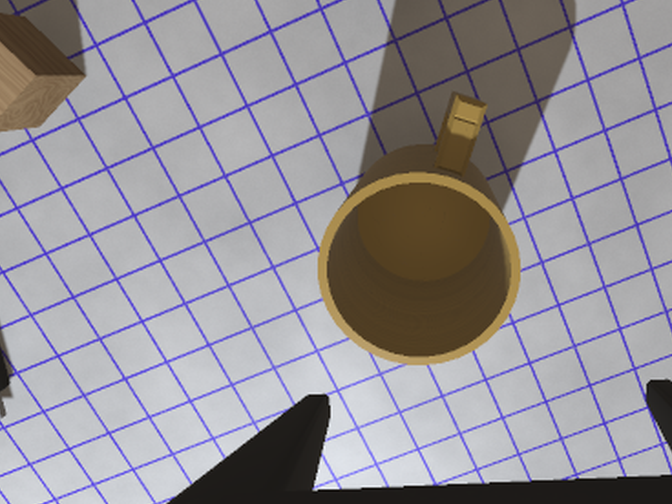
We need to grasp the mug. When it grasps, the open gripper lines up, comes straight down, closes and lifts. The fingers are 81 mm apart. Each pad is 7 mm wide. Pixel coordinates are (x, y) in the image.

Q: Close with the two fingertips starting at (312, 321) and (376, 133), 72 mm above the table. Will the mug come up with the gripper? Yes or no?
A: No
